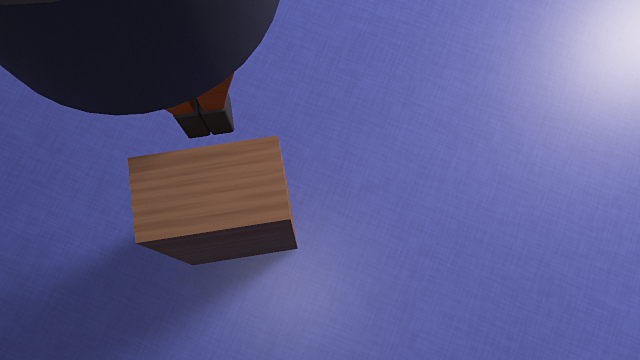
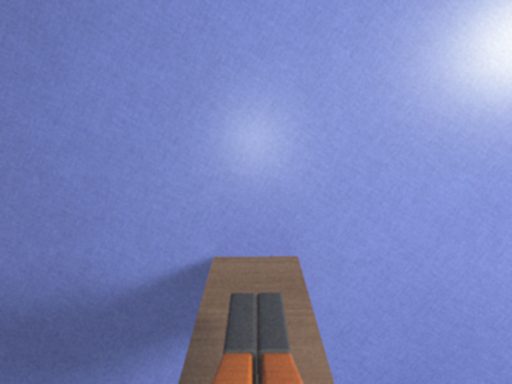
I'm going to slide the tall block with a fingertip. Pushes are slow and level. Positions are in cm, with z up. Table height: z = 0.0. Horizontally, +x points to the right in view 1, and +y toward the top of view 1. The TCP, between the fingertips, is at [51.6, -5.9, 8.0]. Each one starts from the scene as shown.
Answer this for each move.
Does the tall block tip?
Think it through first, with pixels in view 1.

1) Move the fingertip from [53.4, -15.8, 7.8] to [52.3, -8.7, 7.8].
Center of mass: [228, 211]
Path: [243, 356] to [221, 181]
The push is 7.8 cm up, and the edge of the base is 1.6 cm past the center of mass.
Tipping takes table friction over about 0.2, and most tables have more.
Answer: Yes.

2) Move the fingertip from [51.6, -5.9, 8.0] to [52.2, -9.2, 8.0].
Center of mass: [228, 211]
Path: [209, 117] to [218, 191]
The push is 8.0 cm up, and the edge of the base is 1.6 cm past the center of mass.
Tipping takes table friction over about 0.2, and most tables have more.
Answer: Yes.
